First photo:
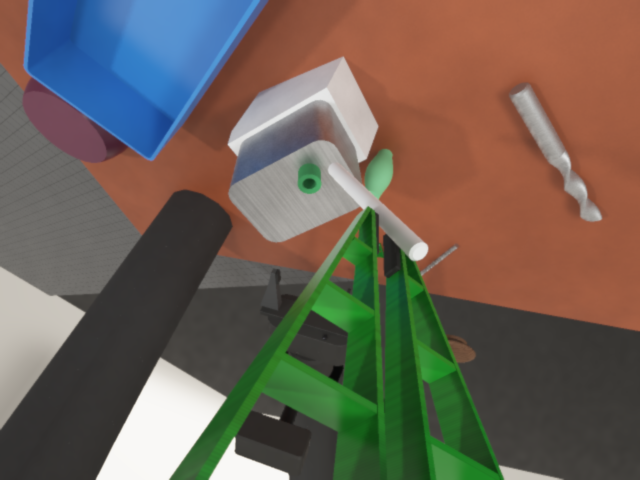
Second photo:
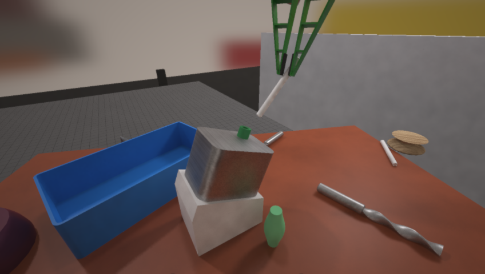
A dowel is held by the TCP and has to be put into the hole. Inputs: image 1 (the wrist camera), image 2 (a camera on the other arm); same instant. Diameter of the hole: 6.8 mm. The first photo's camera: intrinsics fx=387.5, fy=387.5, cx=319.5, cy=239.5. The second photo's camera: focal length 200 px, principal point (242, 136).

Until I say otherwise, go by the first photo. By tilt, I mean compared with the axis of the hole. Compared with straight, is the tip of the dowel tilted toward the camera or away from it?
The tip is tilted 10° away from the camera.
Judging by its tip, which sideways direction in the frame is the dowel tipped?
Left
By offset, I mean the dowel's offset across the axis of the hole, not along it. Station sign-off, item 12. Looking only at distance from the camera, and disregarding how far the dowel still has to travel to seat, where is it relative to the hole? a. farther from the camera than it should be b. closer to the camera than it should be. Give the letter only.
b
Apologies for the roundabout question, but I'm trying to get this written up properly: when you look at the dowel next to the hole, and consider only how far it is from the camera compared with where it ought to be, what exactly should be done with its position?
Move it farther from the camera
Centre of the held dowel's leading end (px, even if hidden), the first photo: (334, 168)
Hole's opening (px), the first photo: (309, 184)
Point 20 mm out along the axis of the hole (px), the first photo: (309, 208)
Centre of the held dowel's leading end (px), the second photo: (258, 116)
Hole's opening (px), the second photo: (245, 127)
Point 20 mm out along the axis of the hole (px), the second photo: (252, 109)
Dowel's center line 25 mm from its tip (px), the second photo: (271, 97)
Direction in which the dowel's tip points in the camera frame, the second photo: [-0.57, 0.82, 0.04]
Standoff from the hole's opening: 13 mm
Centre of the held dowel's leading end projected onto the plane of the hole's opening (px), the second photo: (254, 126)
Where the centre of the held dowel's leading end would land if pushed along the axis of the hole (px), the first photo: (332, 154)
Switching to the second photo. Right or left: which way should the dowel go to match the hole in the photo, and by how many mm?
Left, 9 mm
